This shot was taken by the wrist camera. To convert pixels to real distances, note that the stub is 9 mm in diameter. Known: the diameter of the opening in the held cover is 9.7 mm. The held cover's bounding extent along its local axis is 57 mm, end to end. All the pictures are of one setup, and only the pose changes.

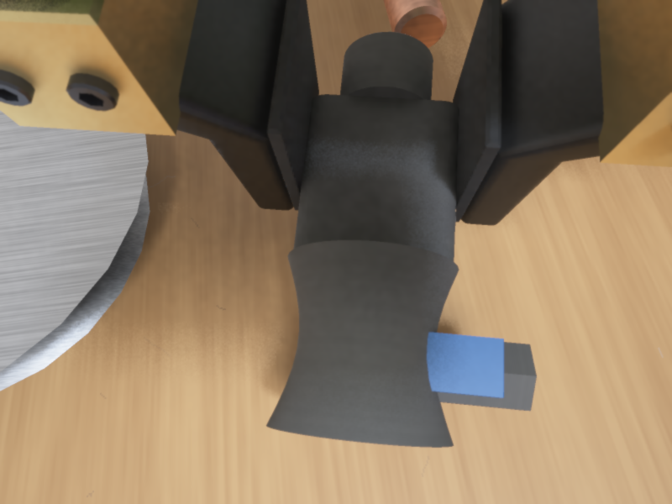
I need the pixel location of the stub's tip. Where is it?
[421, 33]

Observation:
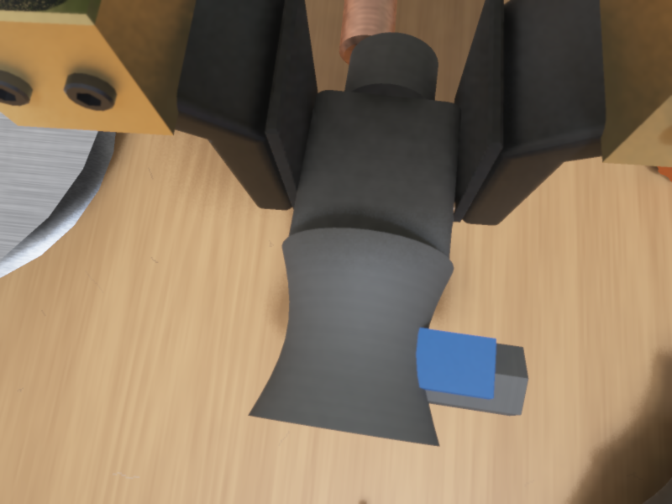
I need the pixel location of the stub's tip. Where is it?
[365, 57]

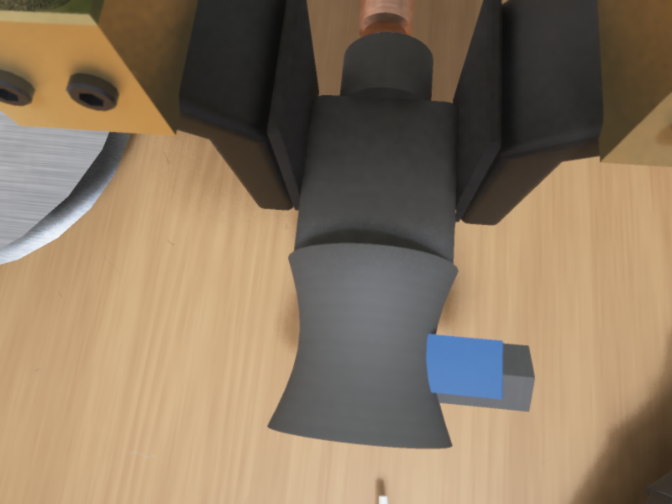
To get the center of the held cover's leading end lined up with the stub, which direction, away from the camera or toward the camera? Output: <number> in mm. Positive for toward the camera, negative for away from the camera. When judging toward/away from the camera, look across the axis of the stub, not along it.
-1.2
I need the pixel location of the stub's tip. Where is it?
[384, 35]

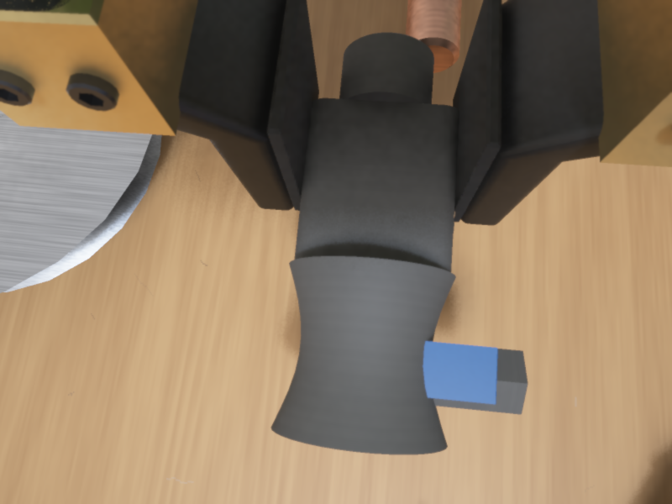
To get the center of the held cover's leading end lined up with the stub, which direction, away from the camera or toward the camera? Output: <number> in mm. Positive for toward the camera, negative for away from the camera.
-2.7
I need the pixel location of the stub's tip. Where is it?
[431, 59]

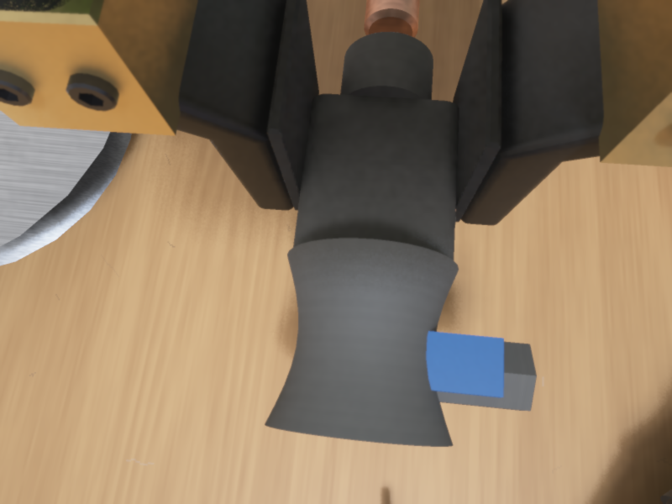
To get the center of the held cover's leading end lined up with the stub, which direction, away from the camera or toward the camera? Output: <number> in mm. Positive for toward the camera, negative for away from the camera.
0.1
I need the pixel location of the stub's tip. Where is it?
[390, 33]

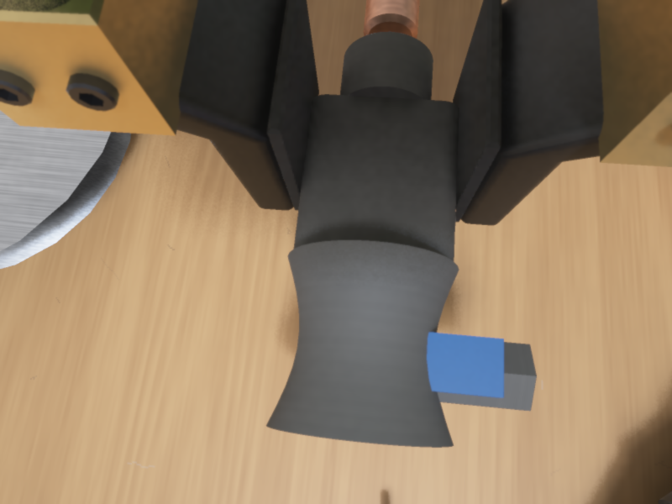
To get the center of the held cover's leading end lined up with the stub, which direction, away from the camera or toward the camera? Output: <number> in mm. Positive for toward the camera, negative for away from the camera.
0.0
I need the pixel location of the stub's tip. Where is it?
[390, 37]

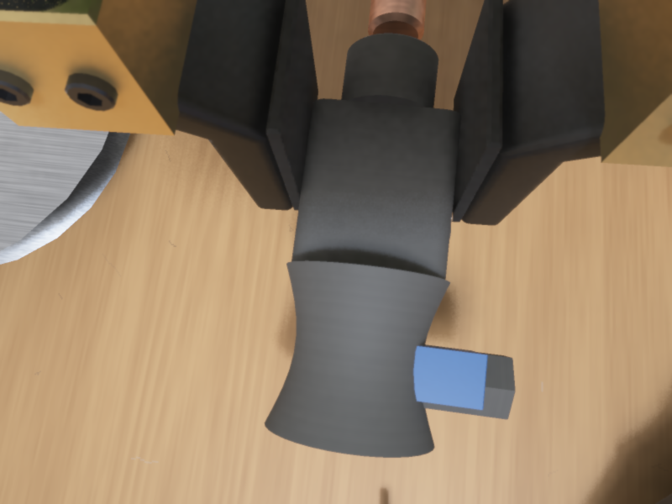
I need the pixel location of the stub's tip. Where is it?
[395, 36]

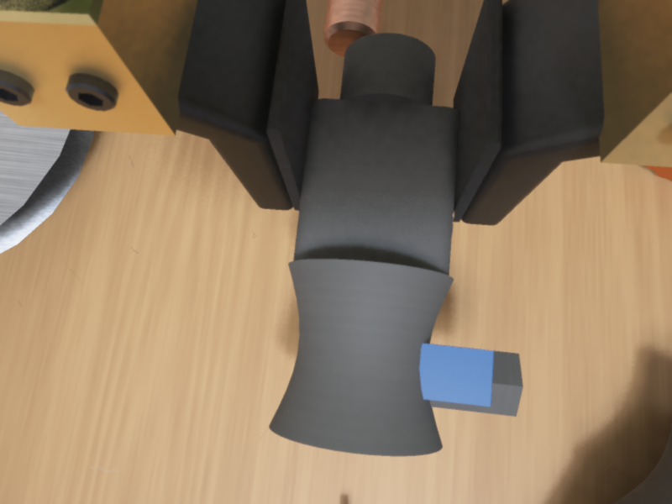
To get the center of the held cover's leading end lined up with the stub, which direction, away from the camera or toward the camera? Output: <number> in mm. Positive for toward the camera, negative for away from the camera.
-0.2
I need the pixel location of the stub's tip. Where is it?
[350, 44]
